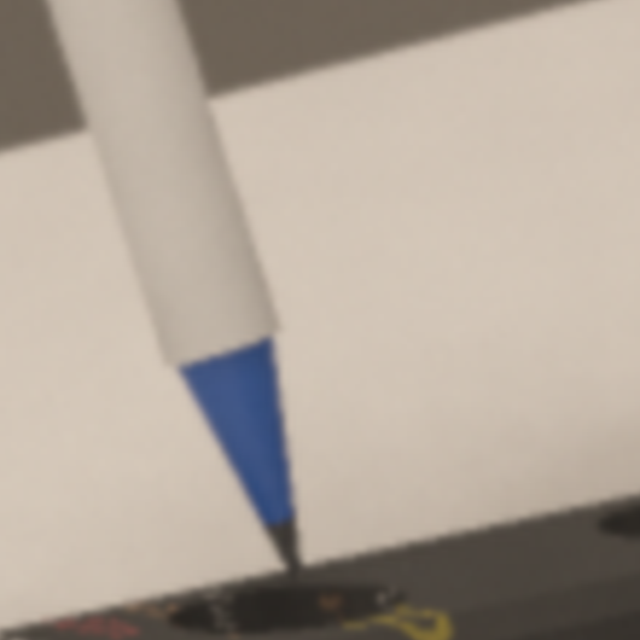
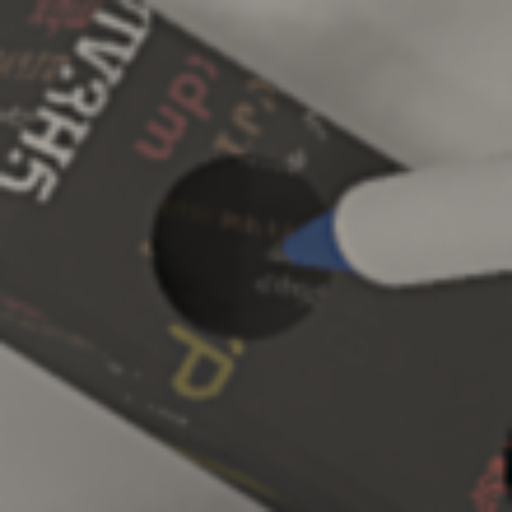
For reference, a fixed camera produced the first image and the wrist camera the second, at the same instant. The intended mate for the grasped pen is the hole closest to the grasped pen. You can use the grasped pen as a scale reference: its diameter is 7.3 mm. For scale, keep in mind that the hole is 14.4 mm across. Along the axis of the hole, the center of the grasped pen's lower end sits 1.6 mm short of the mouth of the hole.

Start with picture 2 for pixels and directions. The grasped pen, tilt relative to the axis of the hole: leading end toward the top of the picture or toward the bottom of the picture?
Down
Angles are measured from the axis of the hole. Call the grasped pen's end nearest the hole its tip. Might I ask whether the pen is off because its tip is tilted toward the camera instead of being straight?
No
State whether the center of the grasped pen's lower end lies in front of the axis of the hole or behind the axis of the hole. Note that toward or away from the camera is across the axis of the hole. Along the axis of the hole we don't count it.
Behind
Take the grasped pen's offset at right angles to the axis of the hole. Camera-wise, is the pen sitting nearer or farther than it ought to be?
farther
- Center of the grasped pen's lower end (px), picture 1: (297, 577)
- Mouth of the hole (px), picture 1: (286, 608)
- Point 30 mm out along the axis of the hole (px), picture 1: (240, 110)
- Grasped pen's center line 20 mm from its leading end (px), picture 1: (195, 259)
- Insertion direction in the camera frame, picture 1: [0.11, 0.98, 0.17]
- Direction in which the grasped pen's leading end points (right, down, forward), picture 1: [0.31, 0.95, 0.05]
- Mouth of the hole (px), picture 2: (242, 247)
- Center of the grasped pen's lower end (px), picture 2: (271, 254)
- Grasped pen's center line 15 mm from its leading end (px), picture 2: (393, 231)
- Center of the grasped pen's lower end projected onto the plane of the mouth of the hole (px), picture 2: (259, 251)
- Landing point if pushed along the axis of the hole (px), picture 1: (299, 603)
